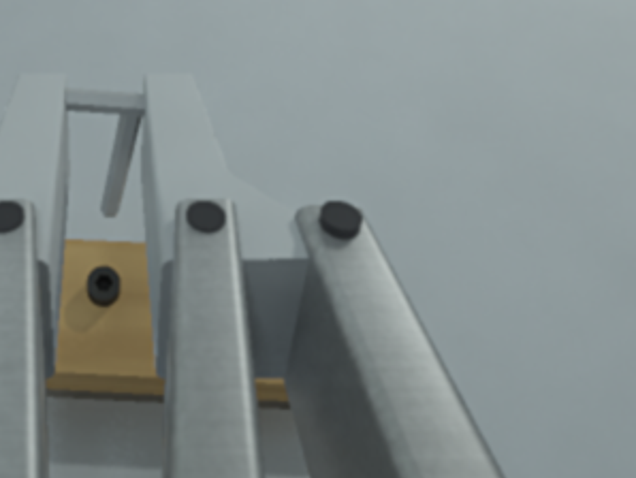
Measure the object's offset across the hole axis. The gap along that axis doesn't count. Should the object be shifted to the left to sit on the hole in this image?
Yes
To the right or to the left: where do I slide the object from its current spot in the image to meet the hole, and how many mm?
To the left, 1.2 mm
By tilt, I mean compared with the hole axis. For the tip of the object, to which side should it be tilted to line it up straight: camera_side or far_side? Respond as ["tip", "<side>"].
["tip", "far_side"]
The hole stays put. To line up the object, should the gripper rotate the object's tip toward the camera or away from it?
Rotate the tip 5.0° away from the camera.
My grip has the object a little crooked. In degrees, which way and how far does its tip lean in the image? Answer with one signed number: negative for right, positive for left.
6.9°
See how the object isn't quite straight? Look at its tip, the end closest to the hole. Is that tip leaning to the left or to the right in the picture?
Left
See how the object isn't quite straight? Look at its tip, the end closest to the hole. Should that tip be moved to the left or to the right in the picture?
Right
